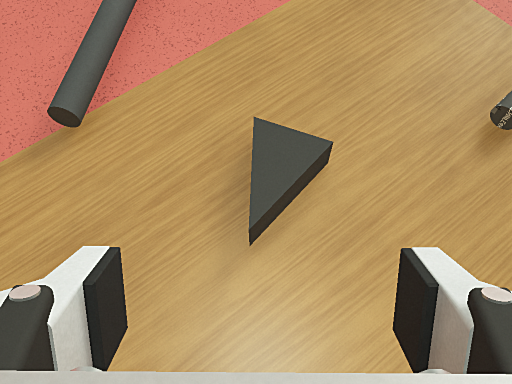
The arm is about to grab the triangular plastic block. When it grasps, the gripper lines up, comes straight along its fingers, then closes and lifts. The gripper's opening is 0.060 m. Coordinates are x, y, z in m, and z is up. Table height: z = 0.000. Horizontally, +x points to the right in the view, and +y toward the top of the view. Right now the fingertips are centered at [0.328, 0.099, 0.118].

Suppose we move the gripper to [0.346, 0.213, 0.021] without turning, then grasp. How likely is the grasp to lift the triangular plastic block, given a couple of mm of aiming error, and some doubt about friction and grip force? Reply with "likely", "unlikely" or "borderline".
likely

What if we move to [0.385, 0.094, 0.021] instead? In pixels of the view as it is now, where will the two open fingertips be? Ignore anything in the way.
[326, 366] and [475, 367]
